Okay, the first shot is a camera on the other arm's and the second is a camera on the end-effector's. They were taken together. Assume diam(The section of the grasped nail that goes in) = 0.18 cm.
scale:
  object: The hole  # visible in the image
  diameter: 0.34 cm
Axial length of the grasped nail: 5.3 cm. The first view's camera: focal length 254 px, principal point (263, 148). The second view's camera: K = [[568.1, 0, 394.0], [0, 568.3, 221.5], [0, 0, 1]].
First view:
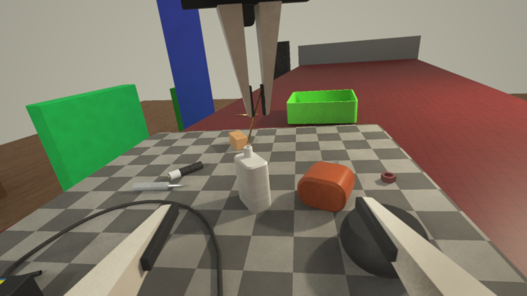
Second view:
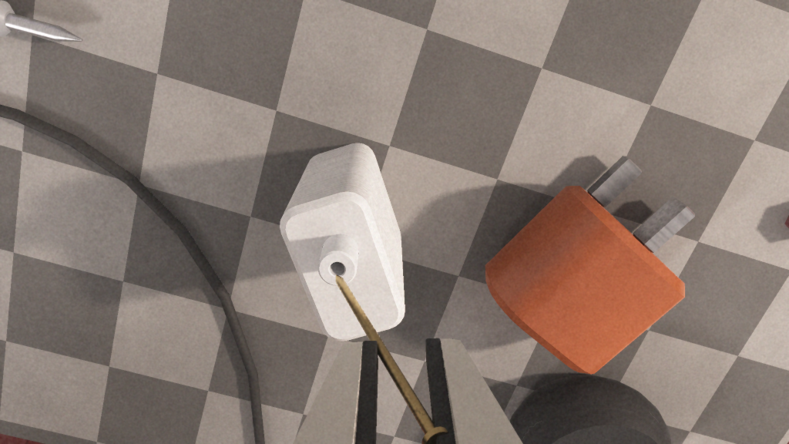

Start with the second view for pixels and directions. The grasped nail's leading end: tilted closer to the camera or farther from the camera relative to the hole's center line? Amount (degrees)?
Farther, 5°

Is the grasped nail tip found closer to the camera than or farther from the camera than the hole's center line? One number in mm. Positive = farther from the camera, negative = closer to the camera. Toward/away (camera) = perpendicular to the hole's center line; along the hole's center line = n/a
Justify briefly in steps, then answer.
The second view: leading end at (336, 275), hole at (337, 269)
The first view: leading end at (247, 144), hole at (247, 147)
Let g be the gap along the axis, d the offset away from the second view's camera, and s the offset to the right in the second view
s ≈ 0.1 mm
In the second view it looks 1.3 mm out along the axis: 0.45 g + 0.89 d = 1.3
In the first view it looks 2.0 mm out along the axis: 0.93 g - 0.37 d - 0.04 s = 2.0
Solving: g = 2.3 mm, d = 0.3 mm
=> +0.3

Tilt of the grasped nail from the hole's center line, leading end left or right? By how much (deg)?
Left, 19°
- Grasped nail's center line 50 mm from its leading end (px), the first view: (259, 92)
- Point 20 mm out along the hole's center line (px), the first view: (245, 127)
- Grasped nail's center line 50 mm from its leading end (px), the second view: (429, 428)
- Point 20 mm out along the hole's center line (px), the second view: (328, 317)
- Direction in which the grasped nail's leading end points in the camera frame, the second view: [-0.34, -0.33, 0.88]
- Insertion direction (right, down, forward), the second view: [-0.01, -0.36, 0.93]
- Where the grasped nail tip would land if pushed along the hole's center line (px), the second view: (337, 270)
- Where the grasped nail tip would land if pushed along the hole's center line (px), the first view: (247, 147)
